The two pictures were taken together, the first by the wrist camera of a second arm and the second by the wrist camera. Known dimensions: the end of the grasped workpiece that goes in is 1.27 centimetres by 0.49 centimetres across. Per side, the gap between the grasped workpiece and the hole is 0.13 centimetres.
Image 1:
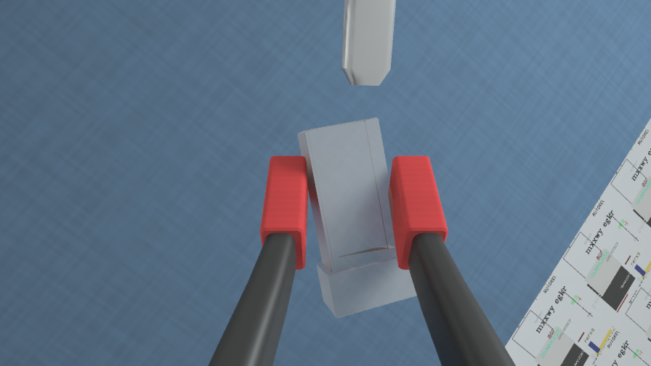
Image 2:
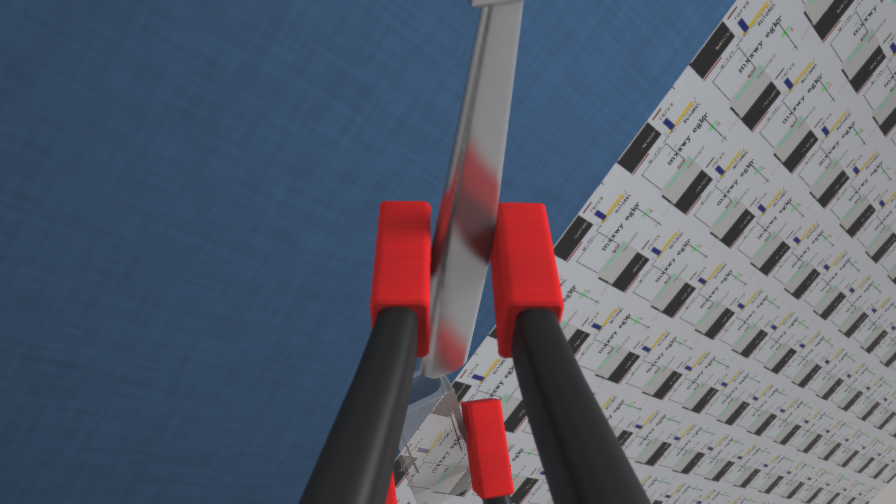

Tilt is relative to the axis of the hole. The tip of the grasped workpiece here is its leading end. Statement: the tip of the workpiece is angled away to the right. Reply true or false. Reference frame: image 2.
false
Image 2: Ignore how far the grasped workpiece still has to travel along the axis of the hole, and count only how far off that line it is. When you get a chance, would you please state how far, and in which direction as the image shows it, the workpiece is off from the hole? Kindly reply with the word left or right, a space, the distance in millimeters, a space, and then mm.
right 8.5 mm
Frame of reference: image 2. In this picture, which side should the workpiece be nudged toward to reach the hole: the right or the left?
It should be nudged toward the left.
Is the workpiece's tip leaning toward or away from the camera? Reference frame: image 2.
It's leaning away from the camera.
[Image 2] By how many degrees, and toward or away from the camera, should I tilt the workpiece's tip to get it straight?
14 degrees, toward the camera.
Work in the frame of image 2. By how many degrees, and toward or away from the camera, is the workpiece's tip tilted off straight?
14 degrees, away from the camera.
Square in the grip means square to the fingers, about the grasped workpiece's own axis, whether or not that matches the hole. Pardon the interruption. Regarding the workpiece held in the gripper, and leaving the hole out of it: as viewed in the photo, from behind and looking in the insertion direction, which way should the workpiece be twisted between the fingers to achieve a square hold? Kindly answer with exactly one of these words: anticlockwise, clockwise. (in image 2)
clockwise
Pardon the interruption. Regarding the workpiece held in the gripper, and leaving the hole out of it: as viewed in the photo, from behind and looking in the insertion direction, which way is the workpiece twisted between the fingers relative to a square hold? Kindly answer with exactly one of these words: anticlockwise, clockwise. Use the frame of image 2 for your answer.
anticlockwise
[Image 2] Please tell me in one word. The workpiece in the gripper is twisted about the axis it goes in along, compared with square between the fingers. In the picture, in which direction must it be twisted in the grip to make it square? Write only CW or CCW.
CW
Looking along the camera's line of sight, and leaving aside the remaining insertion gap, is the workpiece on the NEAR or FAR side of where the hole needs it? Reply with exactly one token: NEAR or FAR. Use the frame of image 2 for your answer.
NEAR
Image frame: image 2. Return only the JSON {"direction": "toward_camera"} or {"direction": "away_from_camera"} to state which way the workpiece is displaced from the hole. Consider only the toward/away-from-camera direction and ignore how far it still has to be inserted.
{"direction": "toward_camera"}
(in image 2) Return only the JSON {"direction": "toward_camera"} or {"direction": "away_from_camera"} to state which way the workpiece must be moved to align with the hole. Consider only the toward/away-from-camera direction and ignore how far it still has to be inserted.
{"direction": "away_from_camera"}
